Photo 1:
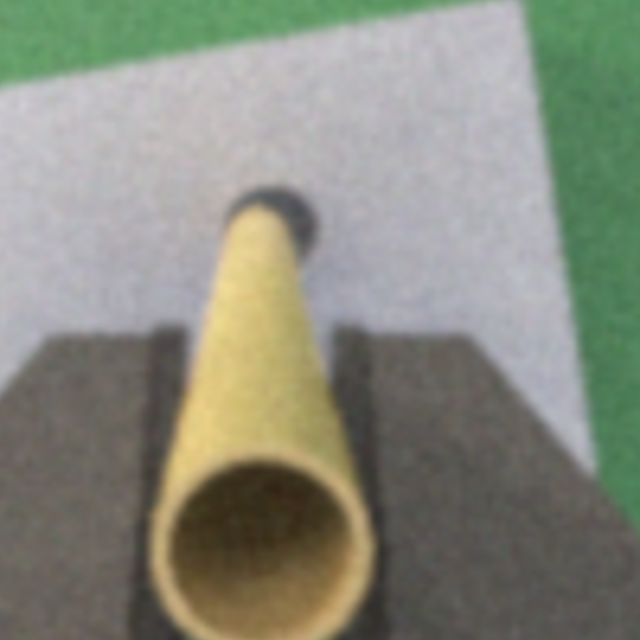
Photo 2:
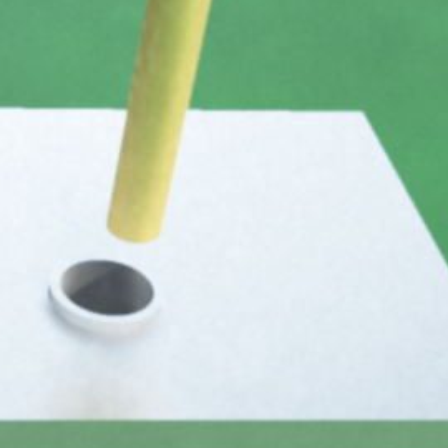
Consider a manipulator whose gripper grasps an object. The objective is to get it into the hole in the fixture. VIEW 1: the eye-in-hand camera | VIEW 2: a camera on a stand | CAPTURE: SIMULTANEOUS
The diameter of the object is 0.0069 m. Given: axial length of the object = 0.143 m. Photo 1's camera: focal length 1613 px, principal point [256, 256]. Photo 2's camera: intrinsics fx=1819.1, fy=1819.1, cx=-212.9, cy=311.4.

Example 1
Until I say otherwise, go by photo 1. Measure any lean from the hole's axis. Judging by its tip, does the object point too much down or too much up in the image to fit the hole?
down
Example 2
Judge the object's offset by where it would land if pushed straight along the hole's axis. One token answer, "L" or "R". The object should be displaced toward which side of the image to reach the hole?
R
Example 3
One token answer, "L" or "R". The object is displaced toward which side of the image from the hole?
L
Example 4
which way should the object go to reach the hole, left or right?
right
